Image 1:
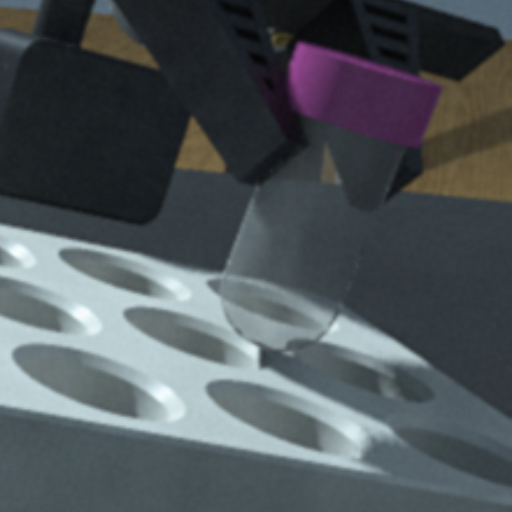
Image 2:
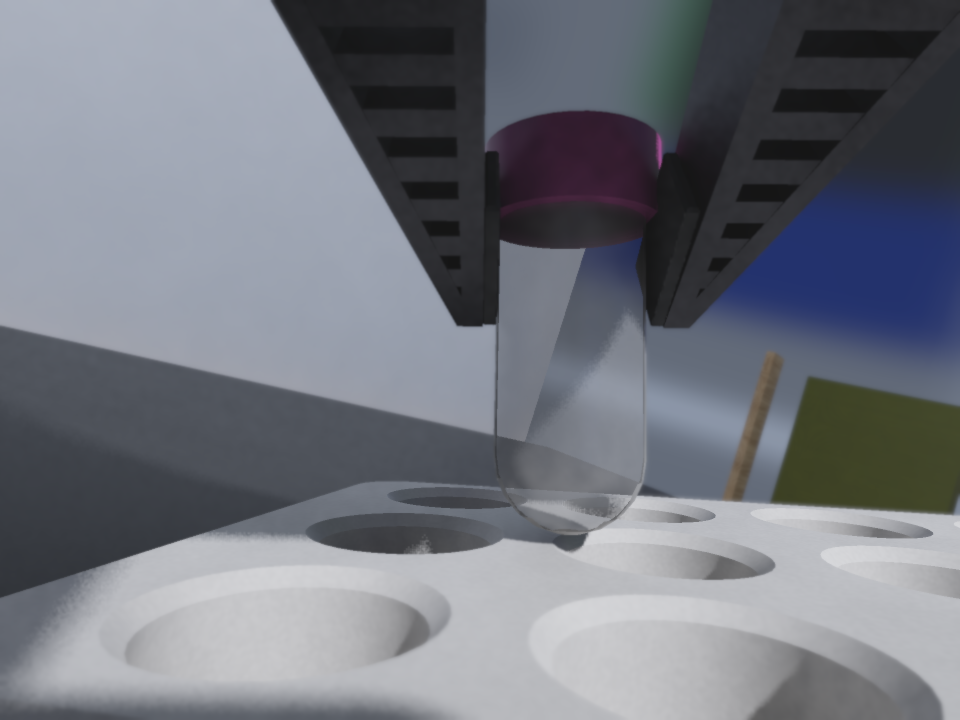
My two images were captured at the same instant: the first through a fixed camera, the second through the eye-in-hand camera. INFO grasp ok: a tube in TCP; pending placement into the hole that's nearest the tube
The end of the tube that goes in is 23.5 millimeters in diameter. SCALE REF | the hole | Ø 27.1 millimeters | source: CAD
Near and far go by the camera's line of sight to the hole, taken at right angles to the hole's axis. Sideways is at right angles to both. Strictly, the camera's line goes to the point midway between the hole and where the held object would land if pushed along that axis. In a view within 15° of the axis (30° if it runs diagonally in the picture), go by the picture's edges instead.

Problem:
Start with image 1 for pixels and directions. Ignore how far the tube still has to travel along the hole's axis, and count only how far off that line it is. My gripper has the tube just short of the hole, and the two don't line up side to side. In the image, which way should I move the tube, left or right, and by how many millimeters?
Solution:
Left, 12 mm
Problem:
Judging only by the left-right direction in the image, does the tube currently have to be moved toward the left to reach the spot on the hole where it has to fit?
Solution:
Yes
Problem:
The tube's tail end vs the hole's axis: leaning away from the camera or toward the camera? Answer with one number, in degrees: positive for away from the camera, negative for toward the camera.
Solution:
0.7
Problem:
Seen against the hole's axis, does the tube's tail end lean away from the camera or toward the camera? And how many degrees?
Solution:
away, 0.7°
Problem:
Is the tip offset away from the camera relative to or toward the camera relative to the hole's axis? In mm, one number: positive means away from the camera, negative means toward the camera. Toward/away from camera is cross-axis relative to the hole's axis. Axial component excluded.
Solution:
6
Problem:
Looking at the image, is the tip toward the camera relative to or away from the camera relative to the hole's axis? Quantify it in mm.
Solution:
away, 6 mm
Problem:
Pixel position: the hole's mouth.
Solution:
[197, 336]
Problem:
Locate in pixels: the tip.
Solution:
[260, 345]
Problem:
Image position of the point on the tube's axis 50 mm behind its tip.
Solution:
[350, 114]
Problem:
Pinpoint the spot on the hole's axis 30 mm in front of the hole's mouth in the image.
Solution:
[246, 199]
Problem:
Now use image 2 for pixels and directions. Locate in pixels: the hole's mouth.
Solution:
[658, 549]
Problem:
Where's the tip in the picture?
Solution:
[567, 531]
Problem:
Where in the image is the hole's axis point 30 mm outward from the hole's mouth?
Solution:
[661, 347]
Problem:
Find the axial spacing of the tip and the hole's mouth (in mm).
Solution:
1 mm
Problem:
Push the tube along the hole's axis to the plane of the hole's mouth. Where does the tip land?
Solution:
[567, 540]
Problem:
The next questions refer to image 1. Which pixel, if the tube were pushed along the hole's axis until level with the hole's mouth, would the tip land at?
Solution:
[258, 351]
